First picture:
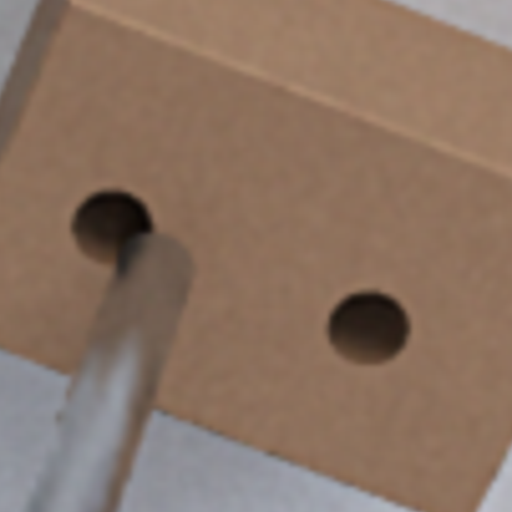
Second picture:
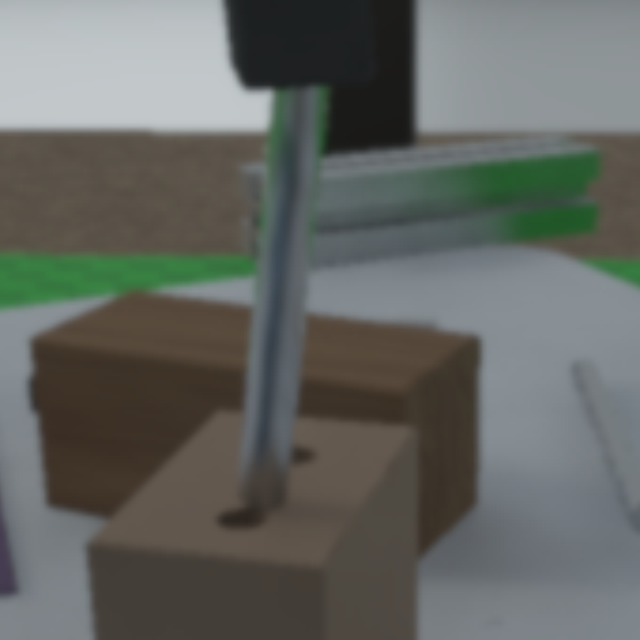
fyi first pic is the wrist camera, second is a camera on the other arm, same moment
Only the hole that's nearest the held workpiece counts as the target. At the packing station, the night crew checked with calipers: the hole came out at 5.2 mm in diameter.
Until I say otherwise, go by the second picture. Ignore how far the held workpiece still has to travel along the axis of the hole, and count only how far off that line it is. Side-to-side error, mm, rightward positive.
2.0 mm
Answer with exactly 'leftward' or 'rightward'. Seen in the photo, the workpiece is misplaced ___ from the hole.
rightward
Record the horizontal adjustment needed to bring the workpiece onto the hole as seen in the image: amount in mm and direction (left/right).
2.0 mm left
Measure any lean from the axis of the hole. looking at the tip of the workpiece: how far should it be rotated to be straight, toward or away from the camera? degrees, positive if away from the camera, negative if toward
-8°
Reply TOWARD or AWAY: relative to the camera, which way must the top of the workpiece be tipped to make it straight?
AWAY
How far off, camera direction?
3.0 mm too far from the camera.
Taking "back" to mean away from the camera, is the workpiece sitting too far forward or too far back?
too far back
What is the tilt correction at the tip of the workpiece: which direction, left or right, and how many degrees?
Right, 7°
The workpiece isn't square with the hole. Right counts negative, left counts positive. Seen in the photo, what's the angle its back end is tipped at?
-7°
